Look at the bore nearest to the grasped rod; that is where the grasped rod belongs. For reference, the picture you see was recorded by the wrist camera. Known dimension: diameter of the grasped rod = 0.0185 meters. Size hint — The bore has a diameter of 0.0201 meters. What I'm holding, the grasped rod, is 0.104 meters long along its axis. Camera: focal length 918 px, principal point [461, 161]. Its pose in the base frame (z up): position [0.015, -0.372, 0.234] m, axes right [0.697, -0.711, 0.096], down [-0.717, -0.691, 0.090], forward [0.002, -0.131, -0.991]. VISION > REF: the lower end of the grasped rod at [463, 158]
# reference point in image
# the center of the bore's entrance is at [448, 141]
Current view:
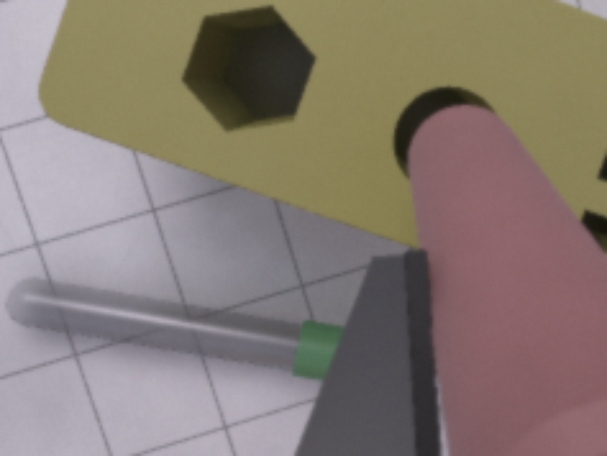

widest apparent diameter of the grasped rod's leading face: 87 px
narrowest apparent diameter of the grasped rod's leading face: 84 px
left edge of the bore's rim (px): [393, 142]
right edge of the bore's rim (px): [503, 141]
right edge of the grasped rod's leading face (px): [506, 158]
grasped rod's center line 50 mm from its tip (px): [503, 254]
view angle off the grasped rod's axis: 14°
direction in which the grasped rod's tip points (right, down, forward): [-0.09, -0.22, 0.97]
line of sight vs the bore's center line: 6°
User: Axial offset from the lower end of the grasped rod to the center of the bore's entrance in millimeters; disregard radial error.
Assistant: Hard to tell when looking along the axis: about 9 to 26 mm. A look from the side would settle it.
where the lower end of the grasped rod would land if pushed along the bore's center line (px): [455, 151]
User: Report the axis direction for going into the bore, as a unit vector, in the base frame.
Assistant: [0.00, 0.00, -1.00]
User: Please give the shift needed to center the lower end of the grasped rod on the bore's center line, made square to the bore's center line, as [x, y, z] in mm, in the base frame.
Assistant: [0.4, 2.1, 0.0]
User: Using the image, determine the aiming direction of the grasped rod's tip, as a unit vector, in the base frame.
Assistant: [0.10, 0.09, -0.99]
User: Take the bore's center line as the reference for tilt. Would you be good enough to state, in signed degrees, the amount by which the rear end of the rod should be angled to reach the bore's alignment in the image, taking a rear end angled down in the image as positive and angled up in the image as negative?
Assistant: -8°
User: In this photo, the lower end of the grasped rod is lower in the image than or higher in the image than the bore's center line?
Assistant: lower
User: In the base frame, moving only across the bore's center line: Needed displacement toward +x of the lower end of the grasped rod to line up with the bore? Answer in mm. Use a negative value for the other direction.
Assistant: 0.4
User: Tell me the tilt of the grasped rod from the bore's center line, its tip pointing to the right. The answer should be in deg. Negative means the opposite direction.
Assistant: 0
